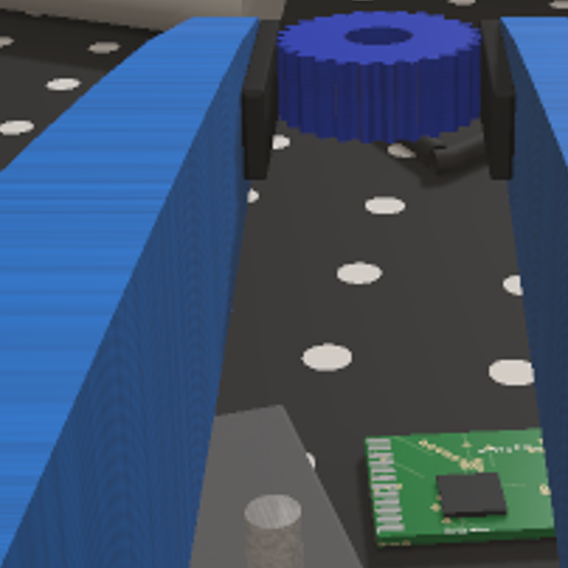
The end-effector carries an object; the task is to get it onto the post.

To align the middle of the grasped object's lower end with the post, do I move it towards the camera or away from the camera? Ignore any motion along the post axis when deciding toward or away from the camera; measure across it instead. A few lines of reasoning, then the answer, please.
Leading end at x=379, y=109, post at x=273, y=511
Gap along the axis ≈ 45.1 mm
Pushed straight on, it lands at x=380, y=490
Its miss has a component of 17.8 px away from the camera
Scale that way ≈ 5.5 px/mm
Offset = 17.8 / 5.5 = 3.2 mm
=> towards
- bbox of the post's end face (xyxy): [245, 494, 300, 528]
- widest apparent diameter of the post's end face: 56 px
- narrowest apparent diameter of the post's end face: 34 px
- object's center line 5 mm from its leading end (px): x=378, y=62
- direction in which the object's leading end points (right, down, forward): [0.01, 0.96, 0.28]
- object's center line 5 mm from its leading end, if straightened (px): x=379, y=63
